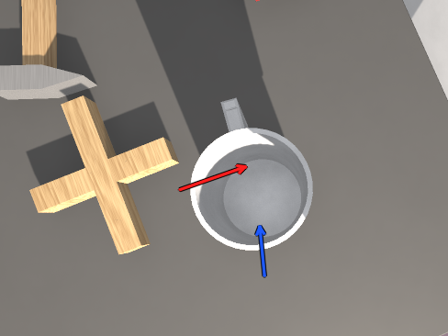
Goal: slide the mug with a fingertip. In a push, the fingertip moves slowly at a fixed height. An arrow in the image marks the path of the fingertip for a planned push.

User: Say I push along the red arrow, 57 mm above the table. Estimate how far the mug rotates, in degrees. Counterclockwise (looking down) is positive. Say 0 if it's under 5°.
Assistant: -35
